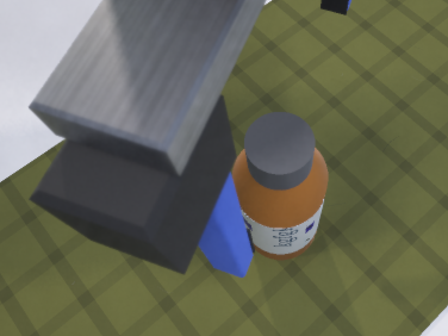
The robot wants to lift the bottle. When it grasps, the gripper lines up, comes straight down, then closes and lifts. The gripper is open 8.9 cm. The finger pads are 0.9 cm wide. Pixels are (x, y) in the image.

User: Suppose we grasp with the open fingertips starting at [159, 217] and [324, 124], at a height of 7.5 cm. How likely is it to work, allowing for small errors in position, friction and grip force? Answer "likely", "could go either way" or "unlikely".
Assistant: could go either way
